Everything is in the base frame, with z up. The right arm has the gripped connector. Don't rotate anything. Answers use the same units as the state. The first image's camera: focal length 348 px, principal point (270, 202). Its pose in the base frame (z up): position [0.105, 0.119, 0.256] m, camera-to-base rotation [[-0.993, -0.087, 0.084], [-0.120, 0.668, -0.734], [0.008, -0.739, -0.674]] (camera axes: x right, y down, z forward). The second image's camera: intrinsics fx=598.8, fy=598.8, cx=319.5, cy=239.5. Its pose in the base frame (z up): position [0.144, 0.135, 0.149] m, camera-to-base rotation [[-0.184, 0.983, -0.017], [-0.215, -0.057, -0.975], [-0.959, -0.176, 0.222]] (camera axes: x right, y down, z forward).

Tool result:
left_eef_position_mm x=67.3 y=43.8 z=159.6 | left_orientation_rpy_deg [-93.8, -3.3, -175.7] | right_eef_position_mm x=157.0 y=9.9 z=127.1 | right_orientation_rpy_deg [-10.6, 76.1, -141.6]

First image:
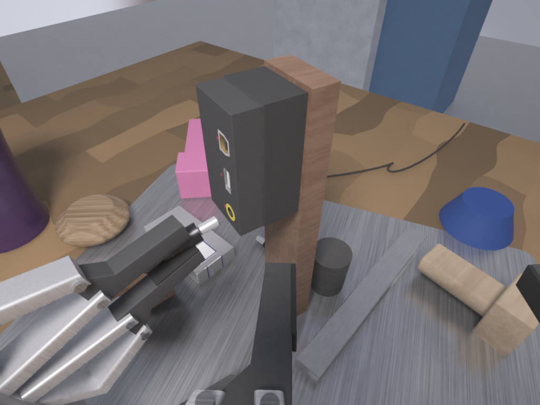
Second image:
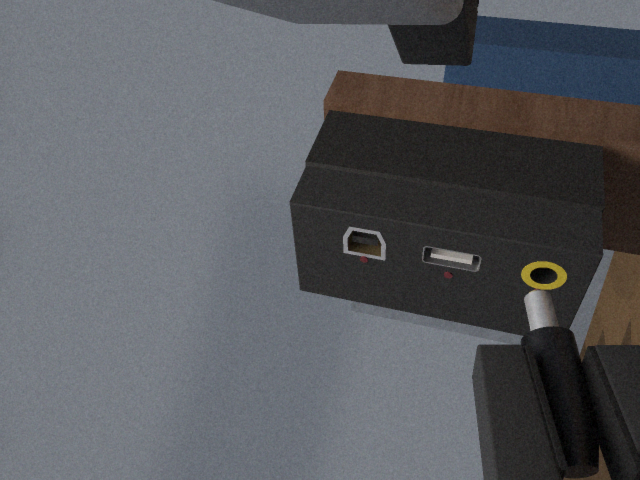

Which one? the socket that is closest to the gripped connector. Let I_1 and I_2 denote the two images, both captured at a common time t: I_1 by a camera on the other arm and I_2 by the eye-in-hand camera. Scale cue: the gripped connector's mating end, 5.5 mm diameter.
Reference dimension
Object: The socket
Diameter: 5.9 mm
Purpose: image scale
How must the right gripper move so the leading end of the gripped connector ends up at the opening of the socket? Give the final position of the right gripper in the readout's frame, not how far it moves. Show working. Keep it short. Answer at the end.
Now at x=157.0 y=9.9 z=127.1
Move by x=-4.4 y=-8.0 z=-1.8
x: 157.0 - 4.4 = 152.6
y: 9.9 - 8.0 = 1.9
z: 127.1 - 1.8 = 125.3
So: x=152.6 y=1.9 z=125.3

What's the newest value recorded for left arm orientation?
[-93.8, -3.3, -175.7]
